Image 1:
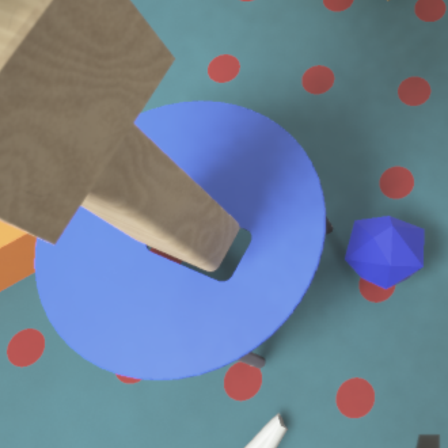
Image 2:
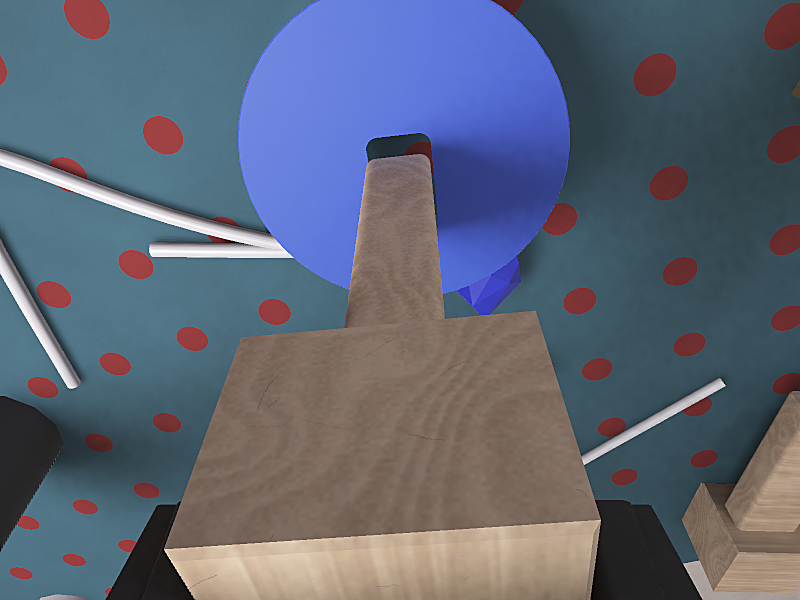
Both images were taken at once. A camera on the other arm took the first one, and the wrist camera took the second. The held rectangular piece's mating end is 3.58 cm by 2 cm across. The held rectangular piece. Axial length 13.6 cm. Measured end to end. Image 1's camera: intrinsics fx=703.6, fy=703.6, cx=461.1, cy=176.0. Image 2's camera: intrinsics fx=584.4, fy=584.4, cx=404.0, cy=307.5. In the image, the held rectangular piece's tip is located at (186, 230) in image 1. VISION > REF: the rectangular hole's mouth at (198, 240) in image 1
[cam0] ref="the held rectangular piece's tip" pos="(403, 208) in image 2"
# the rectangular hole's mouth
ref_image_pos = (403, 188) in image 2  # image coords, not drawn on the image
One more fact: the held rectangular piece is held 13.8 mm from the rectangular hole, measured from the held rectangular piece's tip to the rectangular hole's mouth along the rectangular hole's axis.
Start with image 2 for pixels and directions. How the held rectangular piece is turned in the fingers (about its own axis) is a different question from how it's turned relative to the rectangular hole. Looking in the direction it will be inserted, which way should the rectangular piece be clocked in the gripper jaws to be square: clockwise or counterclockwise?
Clockwise

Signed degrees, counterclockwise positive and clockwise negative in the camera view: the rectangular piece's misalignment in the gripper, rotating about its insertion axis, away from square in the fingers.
7°

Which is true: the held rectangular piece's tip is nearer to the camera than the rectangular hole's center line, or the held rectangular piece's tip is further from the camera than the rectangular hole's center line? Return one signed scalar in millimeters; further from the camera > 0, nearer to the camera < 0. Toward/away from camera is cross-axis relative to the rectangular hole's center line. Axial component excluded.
1
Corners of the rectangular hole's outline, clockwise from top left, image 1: (171, 198), (255, 233), (227, 285), (141, 248)
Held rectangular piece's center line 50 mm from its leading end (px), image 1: (120, 180)
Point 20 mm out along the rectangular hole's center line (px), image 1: (177, 224)
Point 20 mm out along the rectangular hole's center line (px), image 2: (403, 214)
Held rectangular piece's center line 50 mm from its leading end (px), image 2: (403, 293)
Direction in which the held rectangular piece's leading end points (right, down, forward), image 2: [0.00, -0.58, 0.81]
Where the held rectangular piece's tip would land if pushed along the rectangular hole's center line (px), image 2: (403, 190)
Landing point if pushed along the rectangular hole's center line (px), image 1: (200, 241)
